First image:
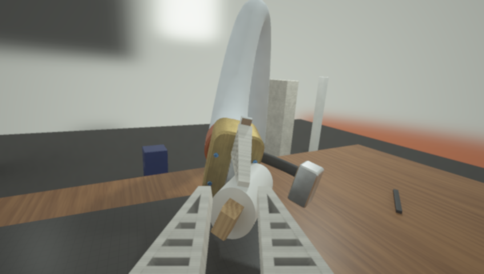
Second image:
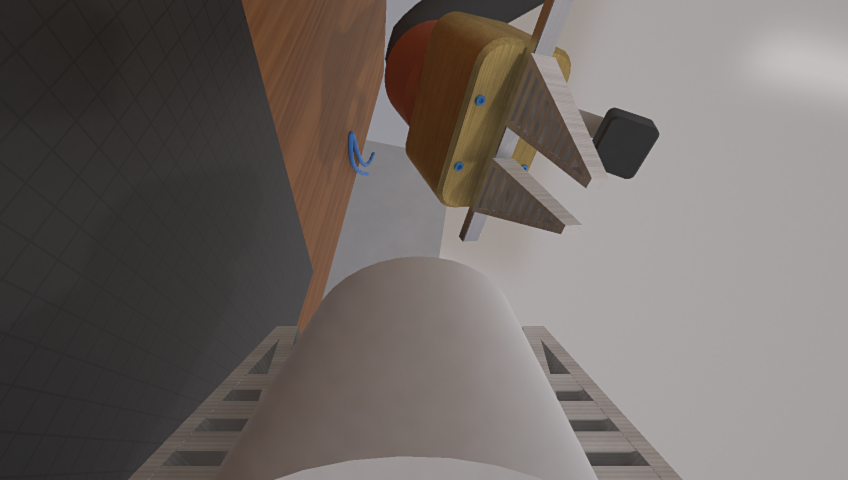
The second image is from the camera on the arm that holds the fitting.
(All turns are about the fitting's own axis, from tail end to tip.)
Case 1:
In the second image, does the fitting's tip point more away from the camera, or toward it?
away

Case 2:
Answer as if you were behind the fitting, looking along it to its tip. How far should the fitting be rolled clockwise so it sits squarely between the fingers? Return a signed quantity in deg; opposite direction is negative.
10

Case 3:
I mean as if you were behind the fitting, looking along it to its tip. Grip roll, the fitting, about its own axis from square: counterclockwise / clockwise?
counterclockwise

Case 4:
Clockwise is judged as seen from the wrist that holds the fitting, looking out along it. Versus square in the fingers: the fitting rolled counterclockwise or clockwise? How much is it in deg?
10 degrees counterclockwise
